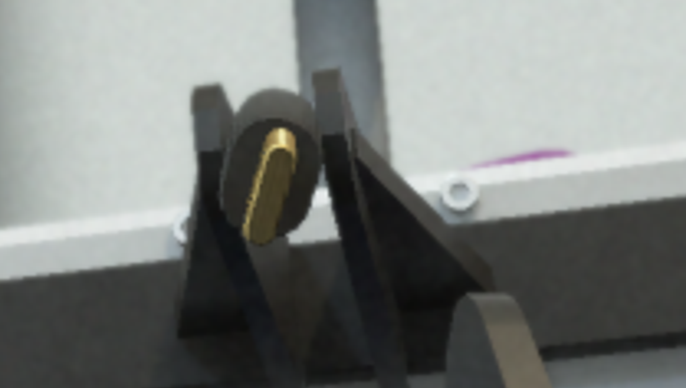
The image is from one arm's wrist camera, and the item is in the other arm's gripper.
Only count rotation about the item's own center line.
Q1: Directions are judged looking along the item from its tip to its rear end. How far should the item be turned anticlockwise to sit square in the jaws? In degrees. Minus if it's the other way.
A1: +24
